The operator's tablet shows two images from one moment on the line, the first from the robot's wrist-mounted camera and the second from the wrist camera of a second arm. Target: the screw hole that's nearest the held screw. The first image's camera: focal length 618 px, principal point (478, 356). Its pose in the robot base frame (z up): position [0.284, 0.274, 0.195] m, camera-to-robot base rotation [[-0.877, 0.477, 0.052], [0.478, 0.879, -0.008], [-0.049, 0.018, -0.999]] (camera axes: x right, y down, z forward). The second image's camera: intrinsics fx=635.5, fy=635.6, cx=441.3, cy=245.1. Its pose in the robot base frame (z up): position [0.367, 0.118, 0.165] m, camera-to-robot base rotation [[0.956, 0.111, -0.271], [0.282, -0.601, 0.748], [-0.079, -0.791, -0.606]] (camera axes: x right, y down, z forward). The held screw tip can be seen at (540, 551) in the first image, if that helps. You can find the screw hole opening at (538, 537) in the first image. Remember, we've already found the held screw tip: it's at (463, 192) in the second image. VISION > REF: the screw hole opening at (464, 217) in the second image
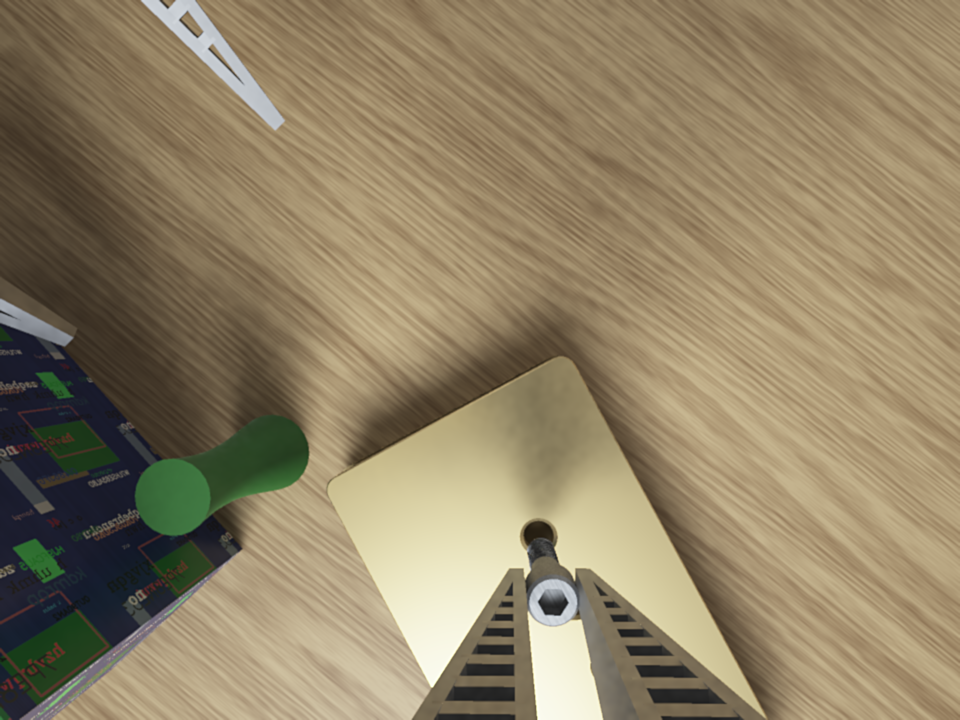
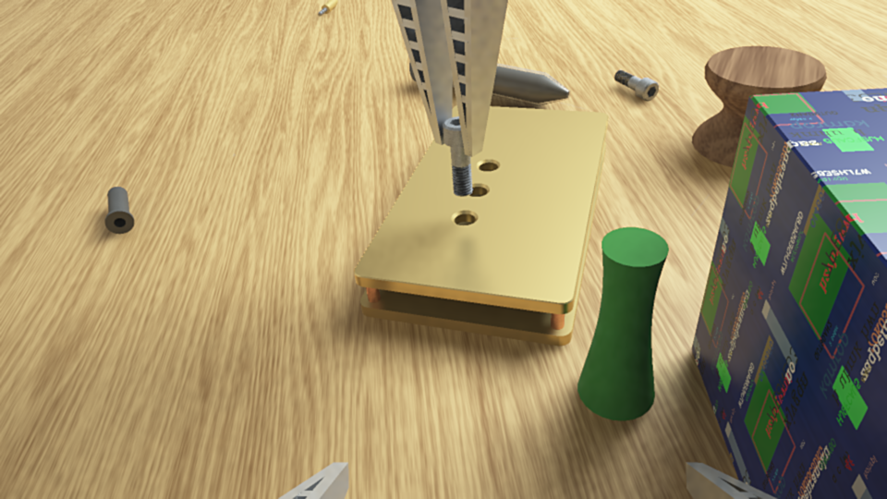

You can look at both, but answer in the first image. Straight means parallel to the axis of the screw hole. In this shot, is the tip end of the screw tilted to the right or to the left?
It's tilted to the left.
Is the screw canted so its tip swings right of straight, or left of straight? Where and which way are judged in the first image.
Left
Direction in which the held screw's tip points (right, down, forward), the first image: [0.01, -0.06, 1.00]
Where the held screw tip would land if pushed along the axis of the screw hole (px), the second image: (464, 217)
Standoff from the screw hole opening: 12.8 mm
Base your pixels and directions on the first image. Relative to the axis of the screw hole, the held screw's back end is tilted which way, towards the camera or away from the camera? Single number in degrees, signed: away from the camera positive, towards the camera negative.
3
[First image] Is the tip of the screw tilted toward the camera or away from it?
toward
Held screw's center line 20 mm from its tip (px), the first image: (548, 582)
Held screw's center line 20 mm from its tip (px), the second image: (460, 147)
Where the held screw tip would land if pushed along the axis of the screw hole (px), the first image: (538, 537)
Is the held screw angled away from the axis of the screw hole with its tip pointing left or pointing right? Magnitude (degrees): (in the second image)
0 deg
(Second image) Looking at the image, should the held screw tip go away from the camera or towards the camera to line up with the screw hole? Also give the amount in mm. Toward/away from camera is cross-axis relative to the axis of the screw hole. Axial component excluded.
0.0 mm
